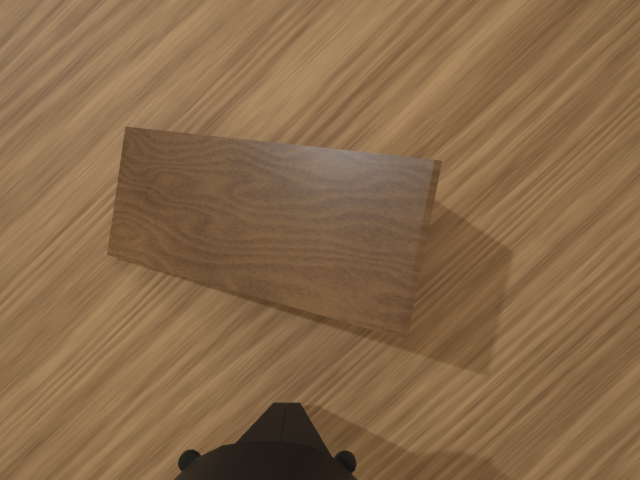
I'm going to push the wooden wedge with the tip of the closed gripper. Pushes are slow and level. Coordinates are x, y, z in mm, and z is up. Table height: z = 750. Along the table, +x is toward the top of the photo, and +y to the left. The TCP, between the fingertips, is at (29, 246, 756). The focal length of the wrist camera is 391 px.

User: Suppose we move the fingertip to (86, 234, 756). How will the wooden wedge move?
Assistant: It slides, and turns counterclockwise by about 10° (seen from above).

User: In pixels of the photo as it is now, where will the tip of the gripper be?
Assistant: (319, 257)

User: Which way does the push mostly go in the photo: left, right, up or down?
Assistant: up

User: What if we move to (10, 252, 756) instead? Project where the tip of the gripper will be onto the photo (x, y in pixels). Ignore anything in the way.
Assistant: (272, 458)
